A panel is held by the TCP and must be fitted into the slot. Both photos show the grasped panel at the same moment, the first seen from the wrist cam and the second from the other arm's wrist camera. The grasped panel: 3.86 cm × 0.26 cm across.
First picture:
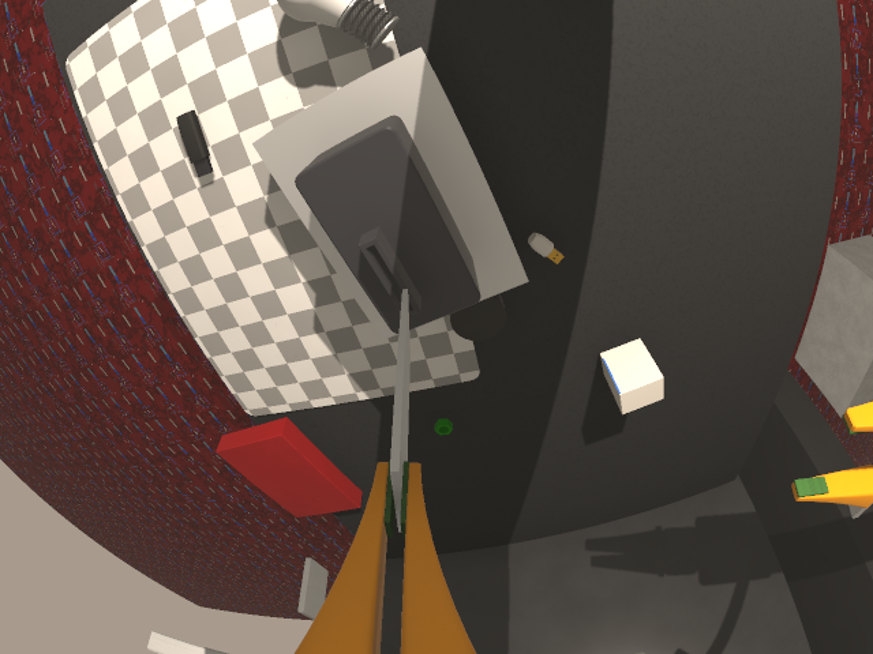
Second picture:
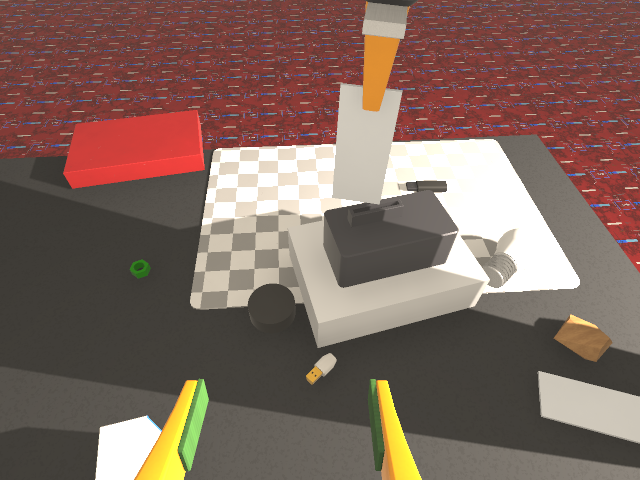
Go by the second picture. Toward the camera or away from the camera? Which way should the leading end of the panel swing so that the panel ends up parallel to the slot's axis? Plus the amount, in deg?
0°

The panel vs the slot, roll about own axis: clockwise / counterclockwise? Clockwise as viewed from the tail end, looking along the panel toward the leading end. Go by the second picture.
Clockwise

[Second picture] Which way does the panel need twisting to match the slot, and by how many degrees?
Counterclockwise, 26°

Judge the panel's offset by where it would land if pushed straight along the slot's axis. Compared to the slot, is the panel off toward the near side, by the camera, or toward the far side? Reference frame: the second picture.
Toward the near side, 7.7 mm.
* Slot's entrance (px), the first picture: (390, 280)
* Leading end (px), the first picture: (406, 323)
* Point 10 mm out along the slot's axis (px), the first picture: (389, 290)
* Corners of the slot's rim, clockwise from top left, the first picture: (365, 248), (374, 244), (413, 309), (406, 312)
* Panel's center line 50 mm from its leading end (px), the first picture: (403, 396)
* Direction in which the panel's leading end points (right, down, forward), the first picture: [-0.02, -0.57, 0.82]
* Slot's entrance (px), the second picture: (376, 206)
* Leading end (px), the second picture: (355, 200)
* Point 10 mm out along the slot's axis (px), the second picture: (377, 198)
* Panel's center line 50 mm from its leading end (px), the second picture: (362, 150)
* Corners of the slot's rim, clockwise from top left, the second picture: (352, 209), (397, 200), (399, 204), (354, 213)
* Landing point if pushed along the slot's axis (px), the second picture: (354, 210)
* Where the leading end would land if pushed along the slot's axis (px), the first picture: (407, 309)
